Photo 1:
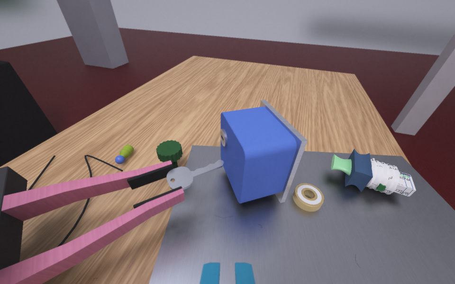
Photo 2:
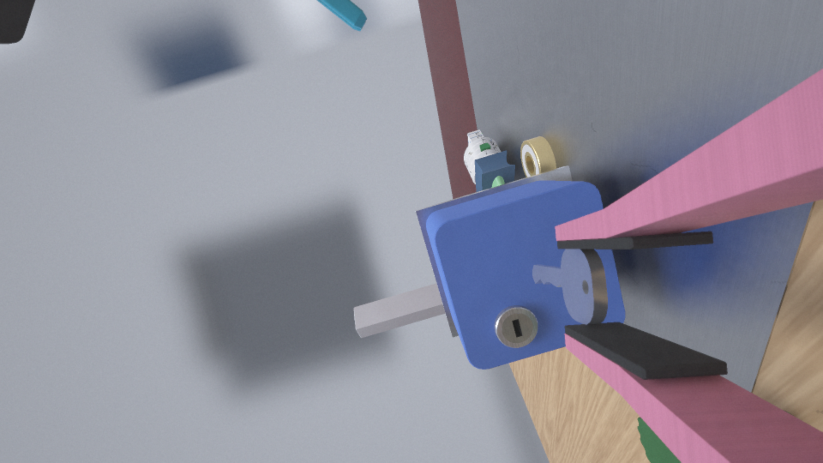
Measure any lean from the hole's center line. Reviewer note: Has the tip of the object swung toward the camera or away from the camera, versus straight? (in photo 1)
The tip has swung 9° away from the camera.
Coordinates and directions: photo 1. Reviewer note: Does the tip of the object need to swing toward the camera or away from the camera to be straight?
The tip needs to swing 9° toward the camera.
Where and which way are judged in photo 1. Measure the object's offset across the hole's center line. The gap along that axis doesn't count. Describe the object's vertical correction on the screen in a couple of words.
Move it up
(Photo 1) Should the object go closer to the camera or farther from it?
Farther
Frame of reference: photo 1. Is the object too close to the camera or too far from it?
Too close
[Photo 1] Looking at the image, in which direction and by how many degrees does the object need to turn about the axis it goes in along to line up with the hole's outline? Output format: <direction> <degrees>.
counterclockwise 12
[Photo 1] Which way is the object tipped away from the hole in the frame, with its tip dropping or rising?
rising
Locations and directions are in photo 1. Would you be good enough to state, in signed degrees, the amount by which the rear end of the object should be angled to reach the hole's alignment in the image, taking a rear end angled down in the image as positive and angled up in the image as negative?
-8°
